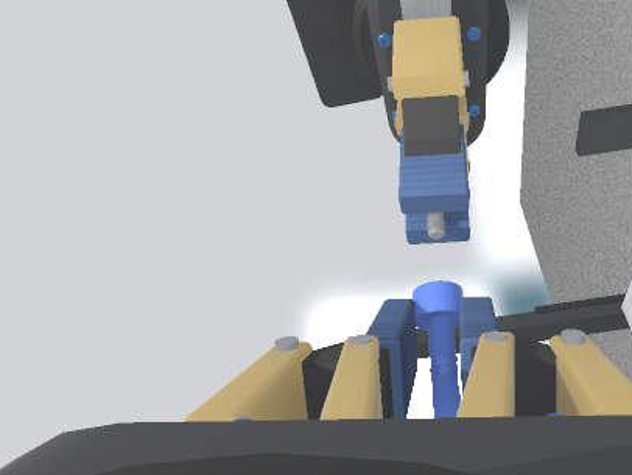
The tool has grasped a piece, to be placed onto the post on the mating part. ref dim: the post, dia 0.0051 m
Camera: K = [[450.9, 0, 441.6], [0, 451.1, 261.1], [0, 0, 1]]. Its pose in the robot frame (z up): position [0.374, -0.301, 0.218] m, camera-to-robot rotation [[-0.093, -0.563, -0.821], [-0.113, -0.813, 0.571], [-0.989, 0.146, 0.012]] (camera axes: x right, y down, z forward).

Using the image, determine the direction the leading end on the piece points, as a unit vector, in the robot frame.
[0.08, 1.00, -0.04]
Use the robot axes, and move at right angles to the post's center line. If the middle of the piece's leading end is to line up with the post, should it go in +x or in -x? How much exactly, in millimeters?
+x, 2.9 mm
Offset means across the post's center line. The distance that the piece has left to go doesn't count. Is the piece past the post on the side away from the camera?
Yes
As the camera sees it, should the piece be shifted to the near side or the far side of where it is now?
the near side
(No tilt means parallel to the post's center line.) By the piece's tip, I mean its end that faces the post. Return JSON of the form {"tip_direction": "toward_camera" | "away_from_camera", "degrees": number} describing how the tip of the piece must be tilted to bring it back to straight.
{"tip_direction": "away_from_camera", "degrees": 4}
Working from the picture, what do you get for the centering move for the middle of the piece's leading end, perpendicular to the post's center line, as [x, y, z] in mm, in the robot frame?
[2.9, 0.0, -0.2]
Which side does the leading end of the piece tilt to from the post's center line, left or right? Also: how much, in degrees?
left, 3 degrees
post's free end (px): (436, 235)
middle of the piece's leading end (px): (437, 292)
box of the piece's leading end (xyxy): [412, 280, 462, 303]
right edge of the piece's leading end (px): (462, 290)
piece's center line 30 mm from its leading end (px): (446, 398)
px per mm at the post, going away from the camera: 2.0
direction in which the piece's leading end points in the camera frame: [-0.08, -0.86, 0.50]
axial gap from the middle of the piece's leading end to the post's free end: 18.1 mm
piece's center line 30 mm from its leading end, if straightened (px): (440, 396)
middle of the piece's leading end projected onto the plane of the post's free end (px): (436, 241)
